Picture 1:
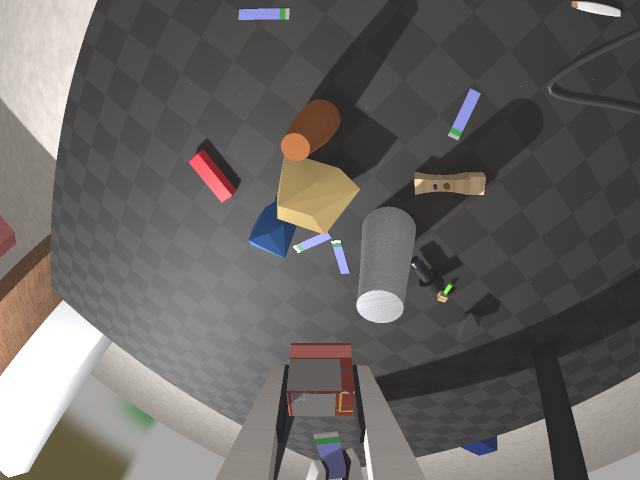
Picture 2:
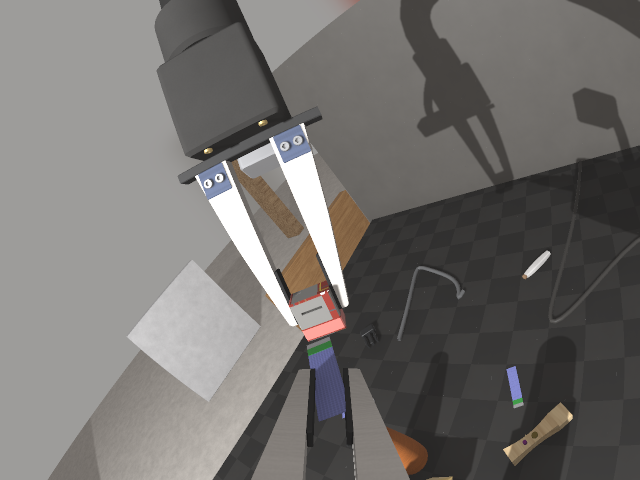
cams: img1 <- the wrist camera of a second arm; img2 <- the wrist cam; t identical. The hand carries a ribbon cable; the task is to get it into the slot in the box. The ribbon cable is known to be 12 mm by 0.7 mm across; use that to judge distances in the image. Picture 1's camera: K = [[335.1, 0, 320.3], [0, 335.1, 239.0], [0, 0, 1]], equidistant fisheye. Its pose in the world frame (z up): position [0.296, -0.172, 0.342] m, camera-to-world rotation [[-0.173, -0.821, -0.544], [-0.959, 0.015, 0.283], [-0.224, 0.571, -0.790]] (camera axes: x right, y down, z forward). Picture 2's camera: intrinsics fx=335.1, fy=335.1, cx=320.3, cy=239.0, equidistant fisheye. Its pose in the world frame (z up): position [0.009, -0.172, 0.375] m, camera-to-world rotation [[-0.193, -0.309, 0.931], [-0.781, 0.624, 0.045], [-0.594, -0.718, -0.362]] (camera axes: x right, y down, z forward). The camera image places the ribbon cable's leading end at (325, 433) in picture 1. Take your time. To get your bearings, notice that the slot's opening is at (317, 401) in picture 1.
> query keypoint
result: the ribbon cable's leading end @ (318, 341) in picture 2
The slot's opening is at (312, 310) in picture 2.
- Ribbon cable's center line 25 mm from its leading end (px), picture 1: (331, 456)
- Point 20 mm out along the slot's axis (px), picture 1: (318, 426)
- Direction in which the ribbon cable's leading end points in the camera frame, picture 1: [-0.15, -0.90, -0.41]
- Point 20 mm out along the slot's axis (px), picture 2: (310, 328)
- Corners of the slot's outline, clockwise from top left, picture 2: (301, 313), (321, 305), (322, 307), (302, 315)
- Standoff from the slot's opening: 30.8 mm
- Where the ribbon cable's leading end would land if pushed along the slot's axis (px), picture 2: (319, 312)
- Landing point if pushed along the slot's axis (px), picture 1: (326, 396)
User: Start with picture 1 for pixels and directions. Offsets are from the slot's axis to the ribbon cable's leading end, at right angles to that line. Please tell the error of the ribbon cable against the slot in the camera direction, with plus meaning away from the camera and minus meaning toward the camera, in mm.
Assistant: +2.7 mm
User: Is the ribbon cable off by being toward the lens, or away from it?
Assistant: Away from the lens, 2.7 mm.
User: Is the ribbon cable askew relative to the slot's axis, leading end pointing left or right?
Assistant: Left
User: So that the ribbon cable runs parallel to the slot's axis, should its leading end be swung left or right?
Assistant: Right
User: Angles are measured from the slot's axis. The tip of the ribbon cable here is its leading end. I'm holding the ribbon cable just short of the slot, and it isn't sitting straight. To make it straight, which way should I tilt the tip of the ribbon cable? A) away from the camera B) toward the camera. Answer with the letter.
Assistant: B
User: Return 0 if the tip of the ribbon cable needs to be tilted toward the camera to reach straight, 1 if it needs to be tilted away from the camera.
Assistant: 0
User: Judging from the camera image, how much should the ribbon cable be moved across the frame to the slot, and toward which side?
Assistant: 3.4 mm toward the left
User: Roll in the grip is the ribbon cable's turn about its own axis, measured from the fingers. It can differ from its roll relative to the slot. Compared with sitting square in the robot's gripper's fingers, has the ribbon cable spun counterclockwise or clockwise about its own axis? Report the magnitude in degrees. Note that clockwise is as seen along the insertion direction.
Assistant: 21° counterclockwise
